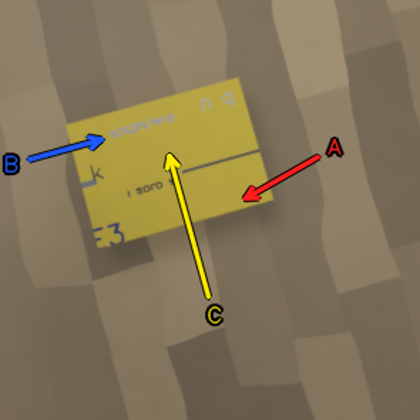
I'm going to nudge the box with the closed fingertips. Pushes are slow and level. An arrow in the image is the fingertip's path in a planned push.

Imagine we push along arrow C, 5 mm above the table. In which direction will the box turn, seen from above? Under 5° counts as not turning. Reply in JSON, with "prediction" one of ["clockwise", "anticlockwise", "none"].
{"prediction": "none"}
